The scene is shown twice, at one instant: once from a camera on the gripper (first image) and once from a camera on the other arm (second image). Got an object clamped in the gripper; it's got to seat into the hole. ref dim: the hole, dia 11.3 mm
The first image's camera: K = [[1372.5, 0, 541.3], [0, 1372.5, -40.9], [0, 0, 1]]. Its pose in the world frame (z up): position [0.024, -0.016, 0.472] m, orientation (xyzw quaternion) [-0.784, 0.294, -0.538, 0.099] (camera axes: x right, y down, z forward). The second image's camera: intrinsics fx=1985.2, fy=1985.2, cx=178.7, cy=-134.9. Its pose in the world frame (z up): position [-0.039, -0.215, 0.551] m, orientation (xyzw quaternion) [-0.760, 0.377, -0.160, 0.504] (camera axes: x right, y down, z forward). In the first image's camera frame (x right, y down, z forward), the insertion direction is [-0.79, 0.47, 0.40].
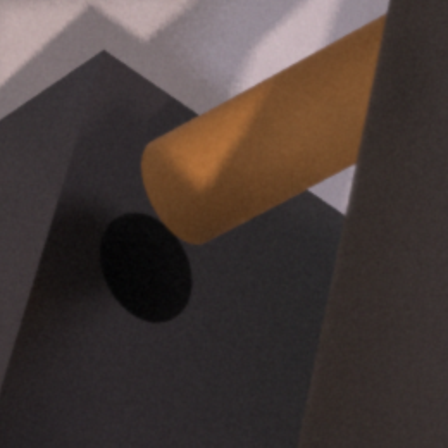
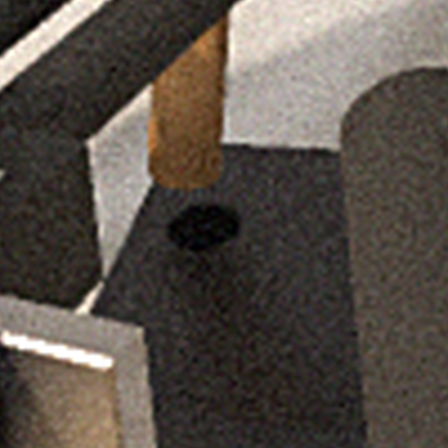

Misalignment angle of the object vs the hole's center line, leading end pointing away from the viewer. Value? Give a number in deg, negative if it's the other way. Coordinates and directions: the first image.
-11
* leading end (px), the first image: [179, 191]
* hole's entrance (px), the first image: [147, 266]
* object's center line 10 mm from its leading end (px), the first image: [265, 145]
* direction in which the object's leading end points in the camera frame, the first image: [-0.86, 0.47, 0.21]
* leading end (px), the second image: [183, 170]
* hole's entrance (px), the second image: [204, 226]
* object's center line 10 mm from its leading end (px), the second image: [187, 110]
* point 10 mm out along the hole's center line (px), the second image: [195, 170]
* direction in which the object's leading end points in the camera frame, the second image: [-0.05, 0.93, 0.36]
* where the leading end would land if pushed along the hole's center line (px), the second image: [190, 210]
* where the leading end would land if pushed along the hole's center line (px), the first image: [129, 221]

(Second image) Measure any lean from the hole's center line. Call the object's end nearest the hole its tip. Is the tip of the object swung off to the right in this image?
No.
